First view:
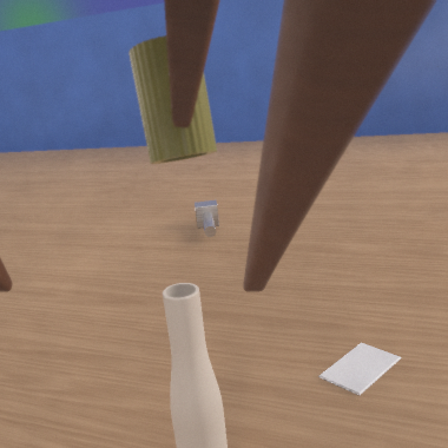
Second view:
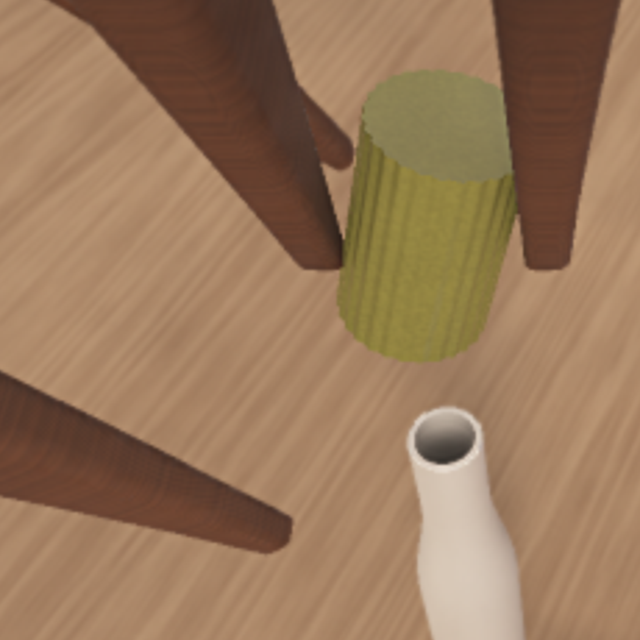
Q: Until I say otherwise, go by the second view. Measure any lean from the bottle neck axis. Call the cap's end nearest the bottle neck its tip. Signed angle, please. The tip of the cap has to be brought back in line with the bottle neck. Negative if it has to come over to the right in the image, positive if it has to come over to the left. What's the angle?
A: -15°
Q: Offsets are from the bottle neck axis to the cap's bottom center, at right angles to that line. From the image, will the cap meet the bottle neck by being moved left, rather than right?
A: No
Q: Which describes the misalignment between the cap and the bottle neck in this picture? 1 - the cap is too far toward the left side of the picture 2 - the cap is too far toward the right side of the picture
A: 1
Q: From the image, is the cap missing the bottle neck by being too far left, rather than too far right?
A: Yes
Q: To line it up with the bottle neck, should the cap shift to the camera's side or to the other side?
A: the other side
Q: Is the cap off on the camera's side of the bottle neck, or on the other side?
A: the camera's side
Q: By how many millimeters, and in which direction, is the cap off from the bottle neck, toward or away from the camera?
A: 5.6 mm toward the camera
